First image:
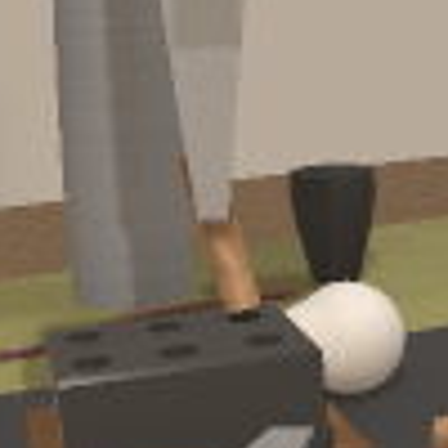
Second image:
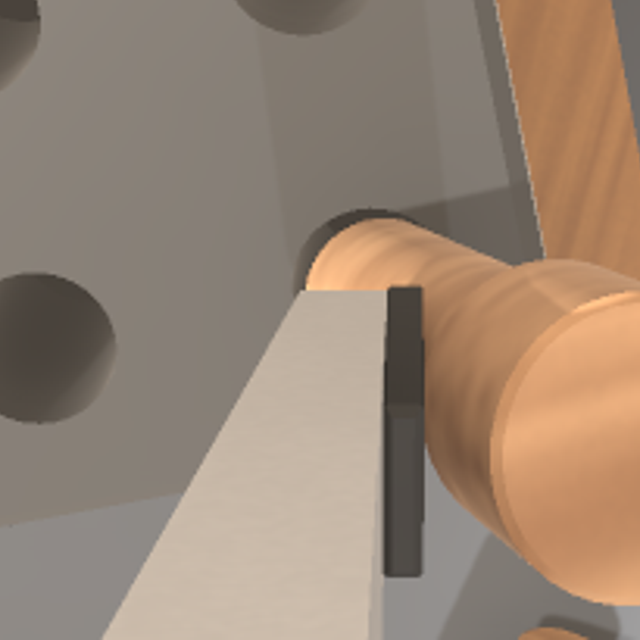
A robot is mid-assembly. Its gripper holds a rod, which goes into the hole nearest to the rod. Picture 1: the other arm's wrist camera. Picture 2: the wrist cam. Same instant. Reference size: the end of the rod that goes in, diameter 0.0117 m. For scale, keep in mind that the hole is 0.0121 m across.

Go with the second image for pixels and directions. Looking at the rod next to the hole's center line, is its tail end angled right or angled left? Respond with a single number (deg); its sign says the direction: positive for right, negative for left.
15
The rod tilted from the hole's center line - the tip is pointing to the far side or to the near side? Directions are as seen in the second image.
Far side
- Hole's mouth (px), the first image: [244, 316]
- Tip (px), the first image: [243, 309]
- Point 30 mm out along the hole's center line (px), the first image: [237, 224]
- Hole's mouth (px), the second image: [372, 285]
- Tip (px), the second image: [381, 297]
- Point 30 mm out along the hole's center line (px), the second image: [361, 461]
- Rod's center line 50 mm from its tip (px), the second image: [625, 440]
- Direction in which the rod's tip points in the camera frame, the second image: [-0.28, 0.05, 0.96]
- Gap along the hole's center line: 2.1 mm
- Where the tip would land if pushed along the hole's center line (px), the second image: [382, 287]
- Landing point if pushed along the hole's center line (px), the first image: [244, 316]
